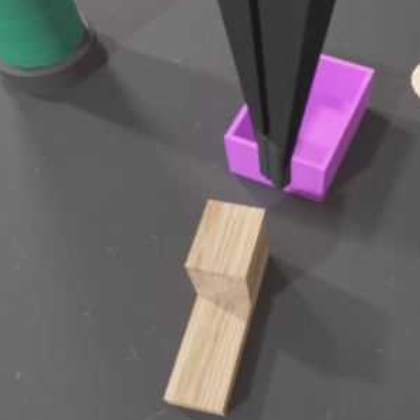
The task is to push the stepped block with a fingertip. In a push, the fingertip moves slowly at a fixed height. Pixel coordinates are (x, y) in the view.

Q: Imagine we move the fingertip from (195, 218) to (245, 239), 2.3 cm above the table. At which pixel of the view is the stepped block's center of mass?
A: (226, 284)

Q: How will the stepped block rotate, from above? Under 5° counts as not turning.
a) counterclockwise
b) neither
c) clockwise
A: c
